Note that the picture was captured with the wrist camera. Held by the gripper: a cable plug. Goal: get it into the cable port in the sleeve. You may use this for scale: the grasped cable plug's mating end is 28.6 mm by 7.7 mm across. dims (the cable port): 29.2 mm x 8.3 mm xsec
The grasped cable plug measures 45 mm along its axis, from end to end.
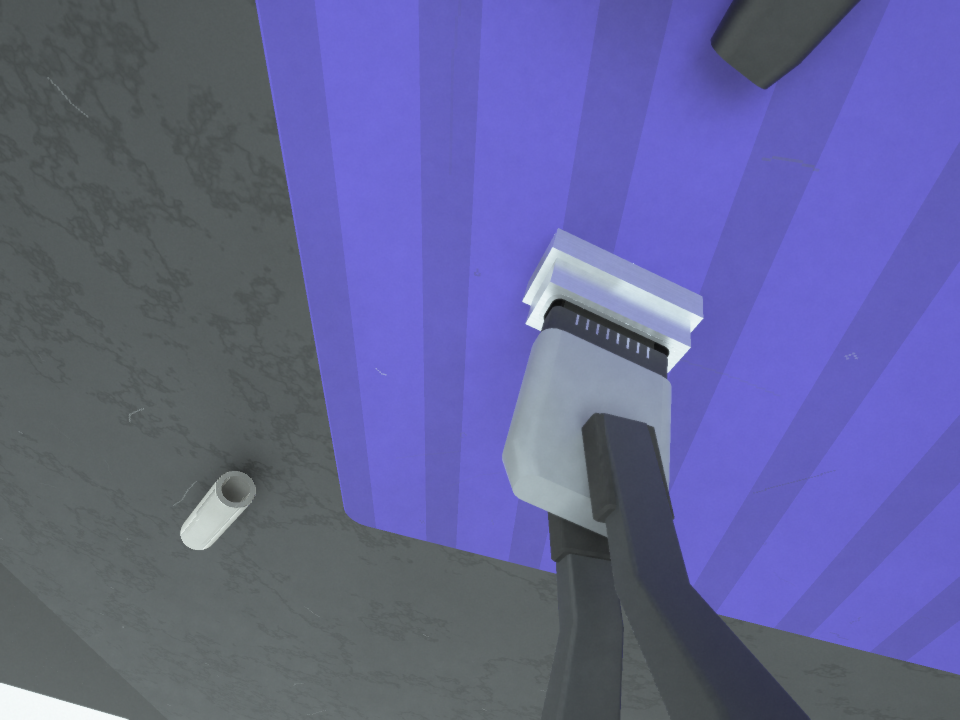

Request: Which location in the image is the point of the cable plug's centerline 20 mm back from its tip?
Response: (595, 404)
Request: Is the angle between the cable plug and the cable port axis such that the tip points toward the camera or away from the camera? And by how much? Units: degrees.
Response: 0°
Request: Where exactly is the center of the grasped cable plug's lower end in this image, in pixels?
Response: (605, 341)
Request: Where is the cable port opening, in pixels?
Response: (606, 335)
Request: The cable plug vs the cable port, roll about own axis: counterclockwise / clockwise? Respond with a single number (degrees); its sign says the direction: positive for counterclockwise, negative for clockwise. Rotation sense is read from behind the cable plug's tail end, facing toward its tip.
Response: 0
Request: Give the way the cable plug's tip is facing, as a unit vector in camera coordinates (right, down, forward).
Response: [0.24, -0.66, 0.71]
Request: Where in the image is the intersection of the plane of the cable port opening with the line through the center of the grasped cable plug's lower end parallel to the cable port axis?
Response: (606, 335)
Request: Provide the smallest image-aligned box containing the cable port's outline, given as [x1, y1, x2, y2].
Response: [543, 299, 669, 369]
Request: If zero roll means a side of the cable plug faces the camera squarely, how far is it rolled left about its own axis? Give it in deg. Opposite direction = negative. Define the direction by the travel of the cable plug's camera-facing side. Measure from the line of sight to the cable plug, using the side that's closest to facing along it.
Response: -22
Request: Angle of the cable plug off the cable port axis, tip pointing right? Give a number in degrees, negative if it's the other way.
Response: 0
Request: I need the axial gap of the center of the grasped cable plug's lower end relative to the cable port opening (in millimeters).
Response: 2.1
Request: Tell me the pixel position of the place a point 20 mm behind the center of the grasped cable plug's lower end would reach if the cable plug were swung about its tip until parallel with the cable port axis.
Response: (595, 404)
